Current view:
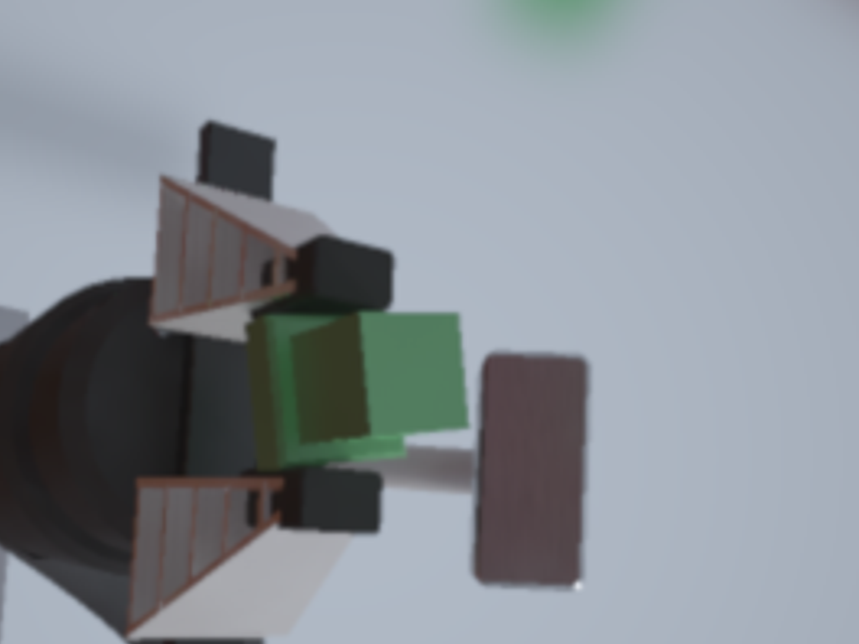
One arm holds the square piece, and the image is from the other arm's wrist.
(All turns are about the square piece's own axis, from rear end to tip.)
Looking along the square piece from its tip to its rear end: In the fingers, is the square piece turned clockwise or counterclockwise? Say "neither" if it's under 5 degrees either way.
counterclockwise
